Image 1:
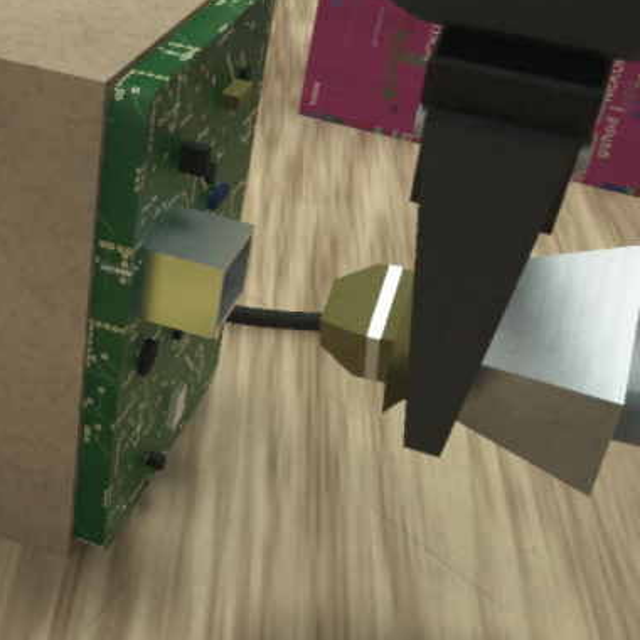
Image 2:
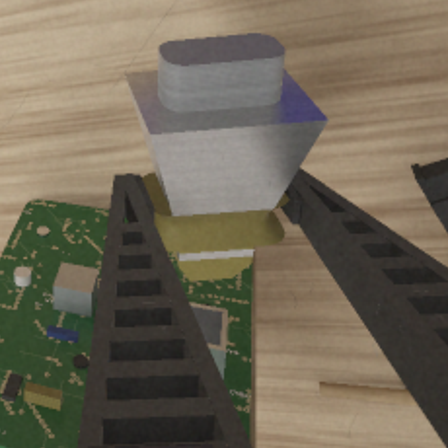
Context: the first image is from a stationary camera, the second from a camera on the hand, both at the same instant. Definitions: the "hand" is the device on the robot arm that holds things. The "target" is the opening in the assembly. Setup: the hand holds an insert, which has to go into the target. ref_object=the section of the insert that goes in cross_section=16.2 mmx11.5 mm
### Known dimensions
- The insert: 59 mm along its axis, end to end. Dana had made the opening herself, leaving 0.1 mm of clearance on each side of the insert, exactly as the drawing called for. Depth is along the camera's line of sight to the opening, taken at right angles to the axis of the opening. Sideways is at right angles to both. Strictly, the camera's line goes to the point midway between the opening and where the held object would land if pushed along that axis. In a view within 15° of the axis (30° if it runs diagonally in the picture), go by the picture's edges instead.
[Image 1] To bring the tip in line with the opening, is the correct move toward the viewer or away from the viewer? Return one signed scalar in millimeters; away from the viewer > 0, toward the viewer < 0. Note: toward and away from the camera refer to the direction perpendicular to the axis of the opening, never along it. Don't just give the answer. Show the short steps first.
Image 1: tip at (327, 311), opening at (234, 281)
Image 2: tip at (206, 269), opening at (186, 321)
Let g be the gap along the axis, d the offset away from image 1's camera, and s the offset downward in image 1
s ≈ 0.9 mm
In image 1 it looks 17.0 mm out along the axis: 0.98 g + 0.2 d = 17.0
In image 2 it looks 3.6 mm across the axis (right is positive): -0.84 d + 0.53 s = 3.6
Solving: g = 18.1 mm, d = -3.7 mm
=> 3.7

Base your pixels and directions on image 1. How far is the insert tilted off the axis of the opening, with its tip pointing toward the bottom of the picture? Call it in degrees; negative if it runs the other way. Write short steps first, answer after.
Tip at (327, 311)
30 mm back along its center line: (503, 347)
If it were straight, that would be at (500, 359)
The difference has a component of 11.7 px toward the top of the picture
At about 6.01 px/mm, that's 11.7 / 6.01 = 1.9 mm
Its back end leans asin(1.9 / 30) = 4° that way, so its tip points toward the bottom of the picture
=> 4

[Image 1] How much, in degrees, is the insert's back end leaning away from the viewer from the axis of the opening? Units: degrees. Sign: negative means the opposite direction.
-2

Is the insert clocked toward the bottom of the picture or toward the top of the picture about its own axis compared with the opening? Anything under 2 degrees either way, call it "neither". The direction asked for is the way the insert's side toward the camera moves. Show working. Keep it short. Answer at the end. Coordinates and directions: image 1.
Across its tip, its midline runs from (320, 332) to (334, 292)
Matched to the opening, that would run from (320, 324) to (333, 299)
So it's rolled about 20° toward the bottom of the picture
=> down
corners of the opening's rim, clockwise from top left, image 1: (252, 233), (243, 288), (215, 329), (224, 272)
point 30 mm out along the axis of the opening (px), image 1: (397, 325)
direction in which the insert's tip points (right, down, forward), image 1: [-0.93, -0.22, 0.31]
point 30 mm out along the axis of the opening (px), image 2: (193, 223)
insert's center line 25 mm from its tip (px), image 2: (211, 184)
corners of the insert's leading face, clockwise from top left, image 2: (182, 260), (222, 258), (231, 278), (190, 281)
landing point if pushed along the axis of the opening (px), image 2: (201, 327)
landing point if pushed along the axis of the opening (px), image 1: (228, 285)
